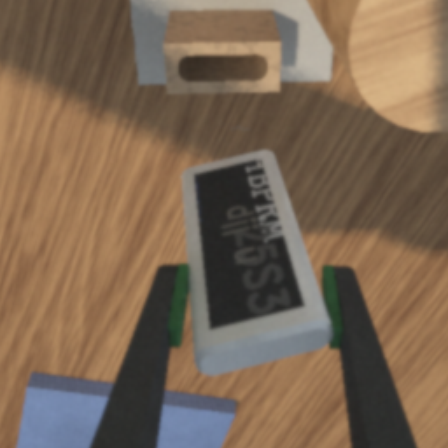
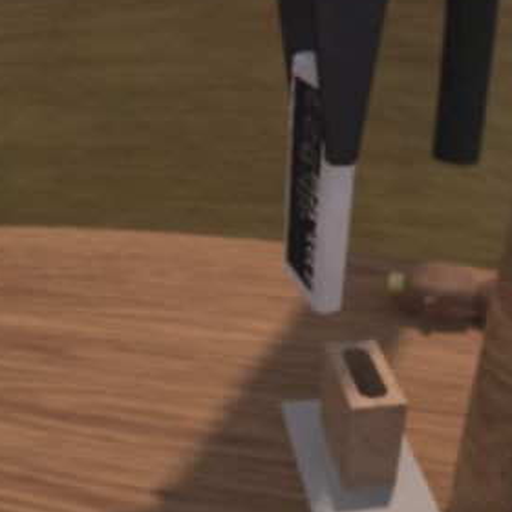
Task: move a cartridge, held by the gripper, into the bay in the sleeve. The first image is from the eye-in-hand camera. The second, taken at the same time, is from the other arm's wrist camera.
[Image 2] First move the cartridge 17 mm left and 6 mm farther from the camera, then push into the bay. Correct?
Not yet. That move goes the wrong way. Tilt the cartridge's rear end 5° farther from the camera, pivoting on its tip. Turn it 11° clockwise, as seen from its rear end. Shift the cartridge 17 mm right and 6 mm farther from the camera. Then slide it straight in.
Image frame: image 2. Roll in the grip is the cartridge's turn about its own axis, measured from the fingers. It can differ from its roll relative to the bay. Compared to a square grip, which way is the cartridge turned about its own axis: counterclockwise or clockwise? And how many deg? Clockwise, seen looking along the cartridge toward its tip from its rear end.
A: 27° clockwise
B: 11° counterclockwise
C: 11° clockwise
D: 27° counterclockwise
B
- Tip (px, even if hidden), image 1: (228, 168)
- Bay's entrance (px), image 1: (223, 68)
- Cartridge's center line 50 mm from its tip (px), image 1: (253, 294)
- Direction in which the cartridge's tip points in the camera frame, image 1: [-0.15, -0.49, 0.86]
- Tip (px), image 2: (311, 289)
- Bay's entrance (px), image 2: (363, 371)
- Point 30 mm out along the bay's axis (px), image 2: (372, 285)
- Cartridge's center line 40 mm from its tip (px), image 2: (320, 158)
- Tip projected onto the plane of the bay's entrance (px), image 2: (307, 377)
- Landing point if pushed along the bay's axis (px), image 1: (226, 118)
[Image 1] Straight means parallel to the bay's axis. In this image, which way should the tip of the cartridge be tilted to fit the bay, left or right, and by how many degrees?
Right, 5 degrees
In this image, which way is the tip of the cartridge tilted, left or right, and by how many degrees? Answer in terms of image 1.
Left, 5 degrees
